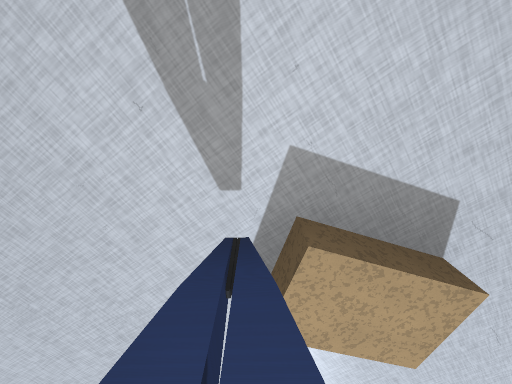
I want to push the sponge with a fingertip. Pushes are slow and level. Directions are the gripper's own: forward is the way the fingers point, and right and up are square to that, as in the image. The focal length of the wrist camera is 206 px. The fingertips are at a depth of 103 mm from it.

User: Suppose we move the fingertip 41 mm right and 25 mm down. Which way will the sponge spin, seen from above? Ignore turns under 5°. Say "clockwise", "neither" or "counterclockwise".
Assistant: neither

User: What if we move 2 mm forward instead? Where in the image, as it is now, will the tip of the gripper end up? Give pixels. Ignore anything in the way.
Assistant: (237, 238)

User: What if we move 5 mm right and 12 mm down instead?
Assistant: (248, 260)

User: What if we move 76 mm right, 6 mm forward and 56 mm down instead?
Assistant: (364, 307)

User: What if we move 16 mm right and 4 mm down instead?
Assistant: (269, 246)

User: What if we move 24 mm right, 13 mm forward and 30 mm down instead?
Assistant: (281, 268)
